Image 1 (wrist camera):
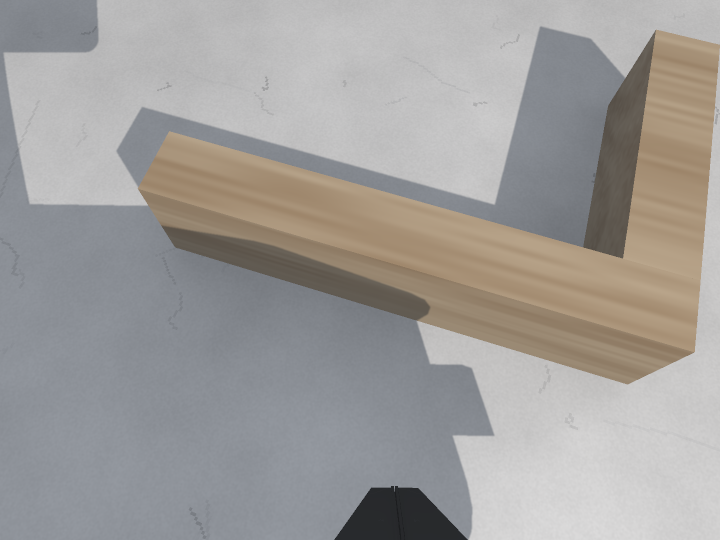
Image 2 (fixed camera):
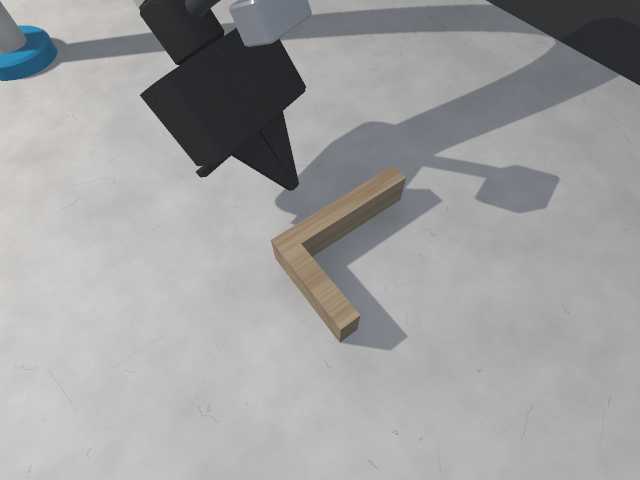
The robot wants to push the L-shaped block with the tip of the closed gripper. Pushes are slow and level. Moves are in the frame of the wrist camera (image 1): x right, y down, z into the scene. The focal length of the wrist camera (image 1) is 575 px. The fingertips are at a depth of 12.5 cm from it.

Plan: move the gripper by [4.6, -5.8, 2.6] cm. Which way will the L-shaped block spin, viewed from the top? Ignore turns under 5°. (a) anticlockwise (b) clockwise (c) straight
a
